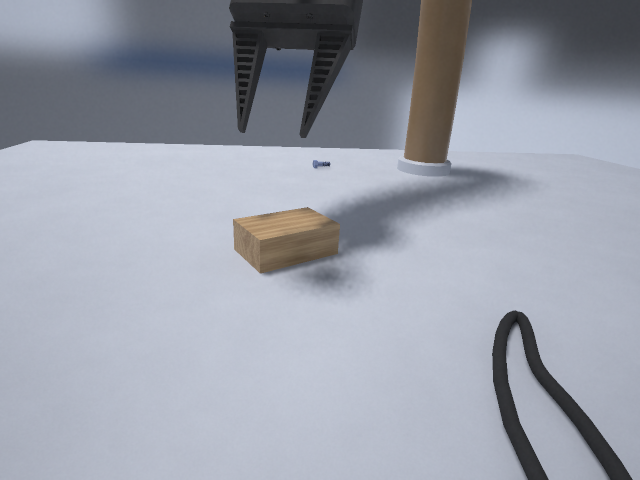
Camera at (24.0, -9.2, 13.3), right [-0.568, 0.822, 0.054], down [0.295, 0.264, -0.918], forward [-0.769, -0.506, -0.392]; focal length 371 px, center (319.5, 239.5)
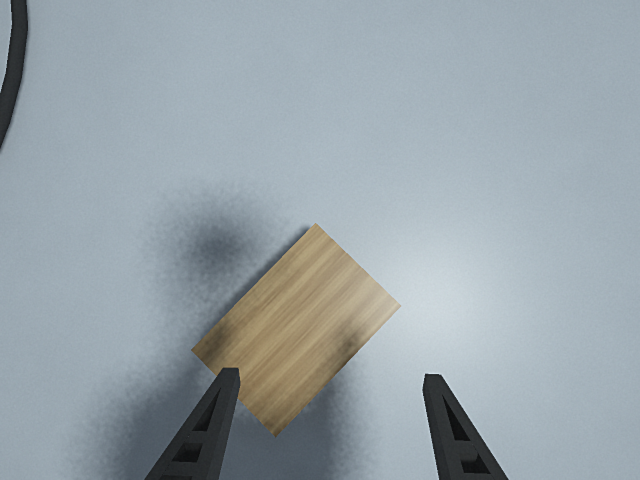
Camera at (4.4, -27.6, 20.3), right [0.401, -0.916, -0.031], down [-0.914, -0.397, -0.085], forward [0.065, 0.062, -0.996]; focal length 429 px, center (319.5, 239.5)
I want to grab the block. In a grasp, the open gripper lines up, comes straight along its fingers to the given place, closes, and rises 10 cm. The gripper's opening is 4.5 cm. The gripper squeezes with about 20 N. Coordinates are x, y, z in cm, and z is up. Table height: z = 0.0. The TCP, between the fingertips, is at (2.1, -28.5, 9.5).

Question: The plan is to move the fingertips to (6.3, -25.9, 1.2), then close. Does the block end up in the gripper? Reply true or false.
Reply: false

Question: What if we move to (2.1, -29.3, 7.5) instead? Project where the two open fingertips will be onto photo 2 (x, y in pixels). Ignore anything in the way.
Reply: (279, 371) and (434, 376)

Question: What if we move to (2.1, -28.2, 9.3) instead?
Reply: (230, 368) and (410, 374)
